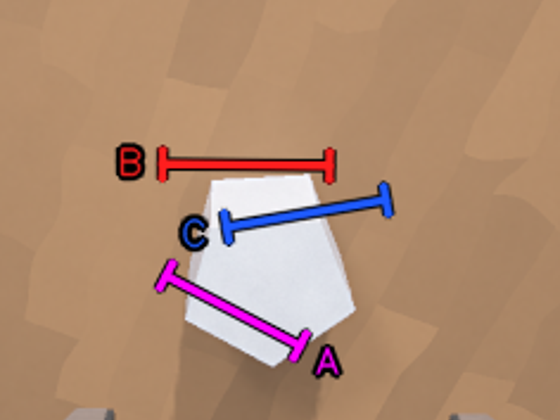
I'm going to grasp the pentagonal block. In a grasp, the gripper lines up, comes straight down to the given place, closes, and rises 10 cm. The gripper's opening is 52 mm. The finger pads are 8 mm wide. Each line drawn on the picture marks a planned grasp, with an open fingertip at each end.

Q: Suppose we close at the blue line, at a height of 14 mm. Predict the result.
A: A finger hits the pentagonal block on the way in.
